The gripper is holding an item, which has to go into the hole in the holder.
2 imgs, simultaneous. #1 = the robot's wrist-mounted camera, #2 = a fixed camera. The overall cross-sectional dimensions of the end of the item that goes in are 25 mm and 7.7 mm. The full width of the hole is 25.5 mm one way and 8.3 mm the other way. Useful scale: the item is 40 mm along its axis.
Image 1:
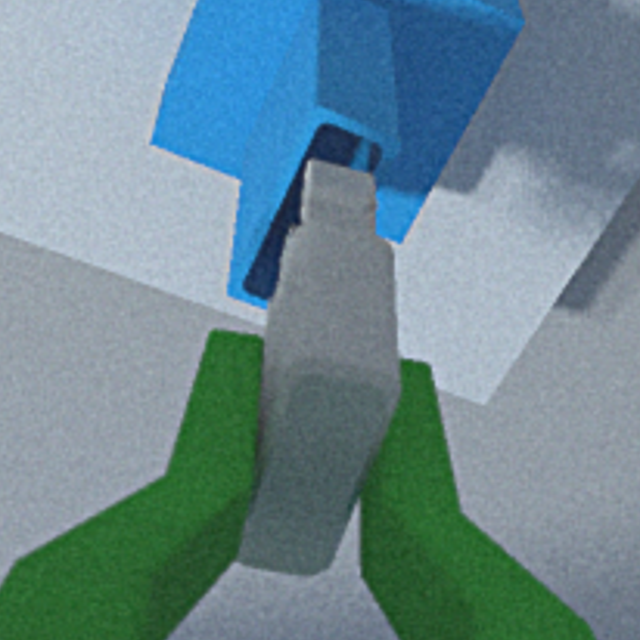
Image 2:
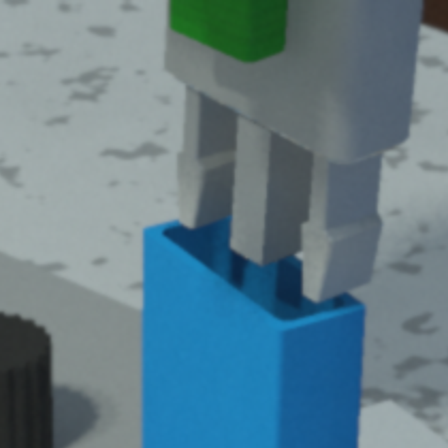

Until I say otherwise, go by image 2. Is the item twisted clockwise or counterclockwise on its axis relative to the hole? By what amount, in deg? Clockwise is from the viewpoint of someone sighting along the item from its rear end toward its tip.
9 deg counterclockwise

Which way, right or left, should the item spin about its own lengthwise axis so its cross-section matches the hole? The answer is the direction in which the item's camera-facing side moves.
Left

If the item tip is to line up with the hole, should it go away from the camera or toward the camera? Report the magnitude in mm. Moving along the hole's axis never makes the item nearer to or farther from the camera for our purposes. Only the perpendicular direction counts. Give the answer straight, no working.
0.3 mm away

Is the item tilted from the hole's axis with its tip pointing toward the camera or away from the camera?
Away

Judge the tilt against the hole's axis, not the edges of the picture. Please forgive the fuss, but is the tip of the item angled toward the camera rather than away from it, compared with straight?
No

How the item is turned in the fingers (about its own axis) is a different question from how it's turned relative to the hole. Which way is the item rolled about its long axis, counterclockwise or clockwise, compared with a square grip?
Clockwise
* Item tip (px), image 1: [318, 246]
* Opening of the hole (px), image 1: [310, 221]
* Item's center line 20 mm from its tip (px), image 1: [314, 352]
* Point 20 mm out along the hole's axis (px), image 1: [306, 317]
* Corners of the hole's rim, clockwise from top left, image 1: [320, 118], [387, 147], [300, 313], [238, 290]
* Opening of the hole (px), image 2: [251, 266]
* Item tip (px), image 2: [273, 250]
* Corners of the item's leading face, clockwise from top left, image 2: [177, 220], [231, 201], [372, 281], [317, 302]
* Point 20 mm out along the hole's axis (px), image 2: [256, 89]
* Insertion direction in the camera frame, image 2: [0.02, 0.83, 0.55]
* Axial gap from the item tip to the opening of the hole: 2.1 mm
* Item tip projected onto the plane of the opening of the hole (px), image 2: [272, 268]
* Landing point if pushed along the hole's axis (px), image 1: [318, 236]

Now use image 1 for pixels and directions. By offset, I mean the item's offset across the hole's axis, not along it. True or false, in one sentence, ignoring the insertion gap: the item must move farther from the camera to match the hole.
False, it must not move farther from the camera.
